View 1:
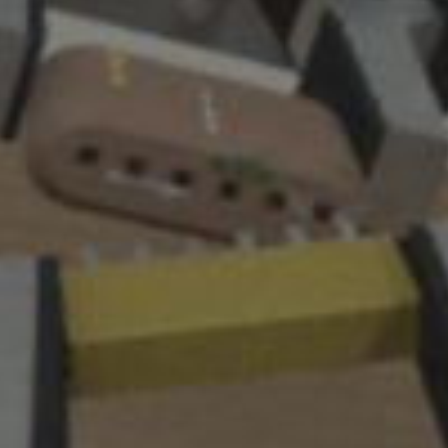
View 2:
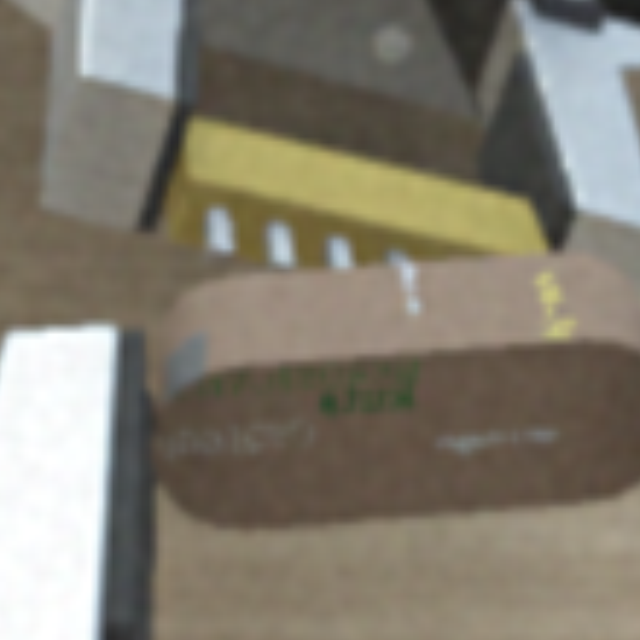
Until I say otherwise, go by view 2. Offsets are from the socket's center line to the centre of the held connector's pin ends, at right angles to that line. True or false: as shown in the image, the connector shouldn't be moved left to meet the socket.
True

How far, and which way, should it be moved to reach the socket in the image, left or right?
1.1 mm right

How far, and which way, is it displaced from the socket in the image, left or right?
1.1 mm left

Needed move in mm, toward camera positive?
1.5 mm

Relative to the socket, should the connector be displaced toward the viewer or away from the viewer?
Toward the viewer

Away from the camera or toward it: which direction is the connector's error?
Away from the camera.

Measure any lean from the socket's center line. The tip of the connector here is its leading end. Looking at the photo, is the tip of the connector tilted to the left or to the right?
To the right.
